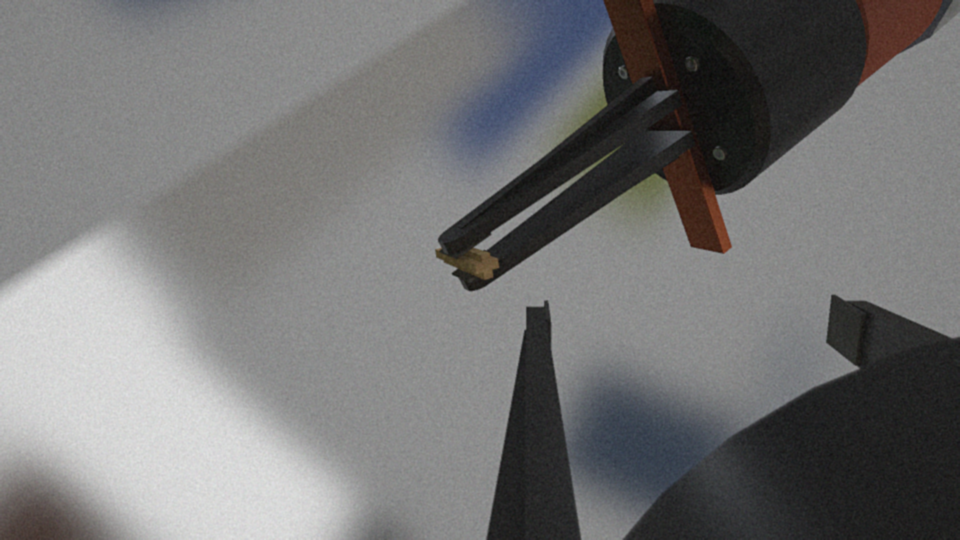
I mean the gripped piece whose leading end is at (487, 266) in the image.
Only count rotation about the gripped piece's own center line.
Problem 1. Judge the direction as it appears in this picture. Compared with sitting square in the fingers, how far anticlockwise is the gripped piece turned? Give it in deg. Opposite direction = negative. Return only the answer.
-19.6
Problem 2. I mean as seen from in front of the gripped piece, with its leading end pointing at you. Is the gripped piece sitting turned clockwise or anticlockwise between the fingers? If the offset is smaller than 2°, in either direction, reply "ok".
clockwise
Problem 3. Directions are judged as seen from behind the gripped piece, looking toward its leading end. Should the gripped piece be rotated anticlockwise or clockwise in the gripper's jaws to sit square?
clockwise
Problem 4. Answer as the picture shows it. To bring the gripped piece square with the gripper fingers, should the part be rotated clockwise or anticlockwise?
anticlockwise
